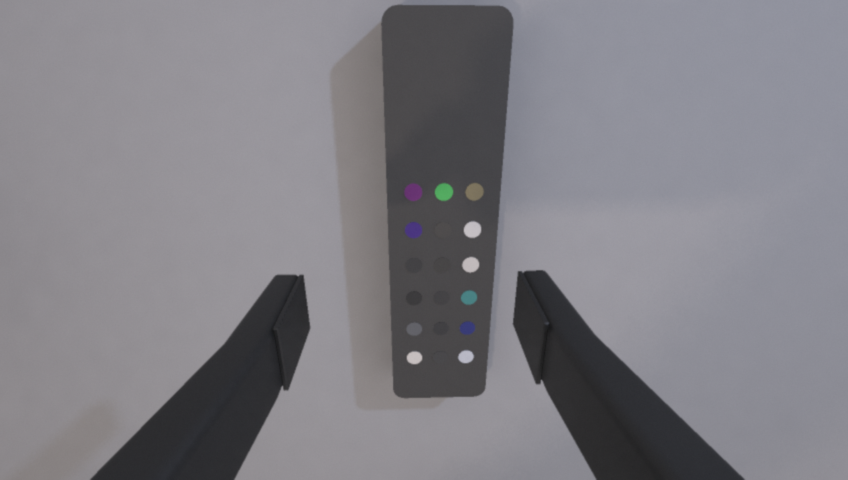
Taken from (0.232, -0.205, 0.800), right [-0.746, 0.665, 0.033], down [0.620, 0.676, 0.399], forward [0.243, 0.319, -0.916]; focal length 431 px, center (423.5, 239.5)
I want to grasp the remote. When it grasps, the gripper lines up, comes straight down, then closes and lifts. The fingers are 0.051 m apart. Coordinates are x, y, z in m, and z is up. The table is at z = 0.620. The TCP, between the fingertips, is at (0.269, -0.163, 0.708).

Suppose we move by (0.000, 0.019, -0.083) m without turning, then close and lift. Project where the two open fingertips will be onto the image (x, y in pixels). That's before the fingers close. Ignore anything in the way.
(381, 228) and (497, 227)

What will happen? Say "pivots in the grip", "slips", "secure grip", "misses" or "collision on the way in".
secure grip

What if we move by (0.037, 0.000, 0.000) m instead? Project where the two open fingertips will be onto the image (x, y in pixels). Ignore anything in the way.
(212, 383) and (405, 378)

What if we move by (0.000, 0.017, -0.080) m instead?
(377, 227) and (496, 226)
